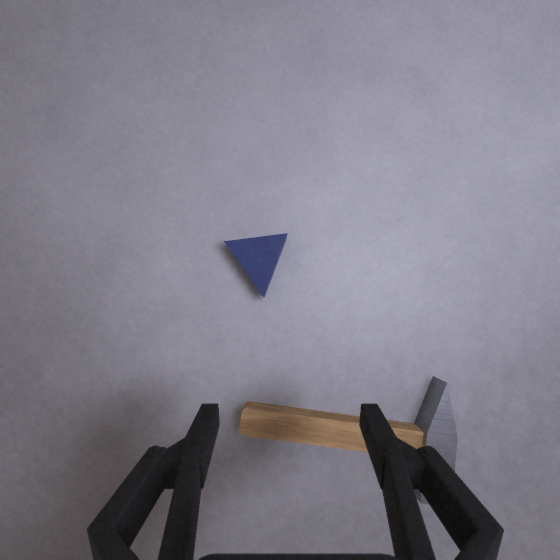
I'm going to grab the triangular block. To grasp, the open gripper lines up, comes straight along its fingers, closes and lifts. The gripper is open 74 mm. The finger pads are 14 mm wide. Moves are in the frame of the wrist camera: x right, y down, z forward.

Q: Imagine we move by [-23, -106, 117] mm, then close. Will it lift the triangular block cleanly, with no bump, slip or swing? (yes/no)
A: yes
